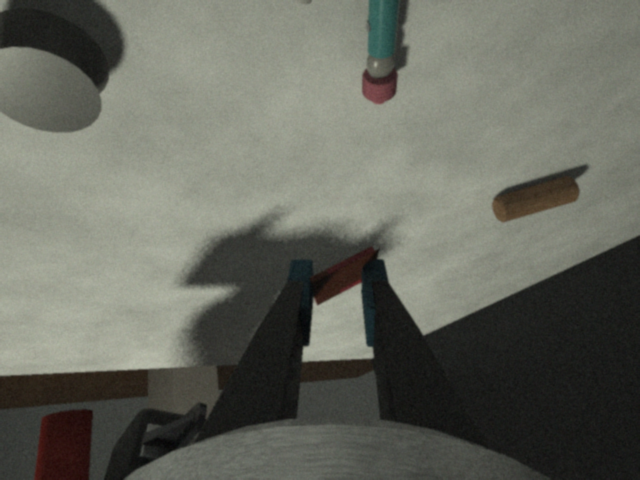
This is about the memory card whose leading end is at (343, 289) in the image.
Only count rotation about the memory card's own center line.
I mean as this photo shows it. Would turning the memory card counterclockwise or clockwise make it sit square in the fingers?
Clockwise
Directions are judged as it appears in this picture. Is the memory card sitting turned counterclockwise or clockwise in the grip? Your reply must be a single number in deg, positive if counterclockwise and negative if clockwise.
28
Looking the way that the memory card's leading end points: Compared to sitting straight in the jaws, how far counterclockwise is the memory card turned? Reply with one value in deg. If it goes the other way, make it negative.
28
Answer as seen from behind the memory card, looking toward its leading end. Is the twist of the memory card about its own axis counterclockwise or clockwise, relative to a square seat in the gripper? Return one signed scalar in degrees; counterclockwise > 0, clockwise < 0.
28
